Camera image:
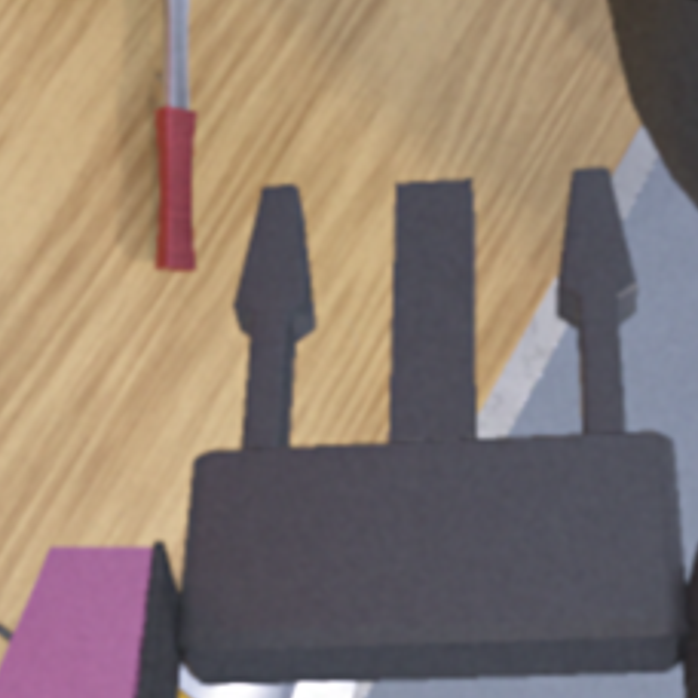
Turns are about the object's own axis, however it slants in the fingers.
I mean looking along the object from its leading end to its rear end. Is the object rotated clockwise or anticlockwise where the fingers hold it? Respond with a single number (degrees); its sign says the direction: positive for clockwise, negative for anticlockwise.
5
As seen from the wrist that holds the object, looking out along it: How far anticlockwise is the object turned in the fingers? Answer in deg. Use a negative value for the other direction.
5
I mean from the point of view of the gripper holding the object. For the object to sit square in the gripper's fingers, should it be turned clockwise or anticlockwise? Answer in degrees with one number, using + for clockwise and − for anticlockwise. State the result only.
5
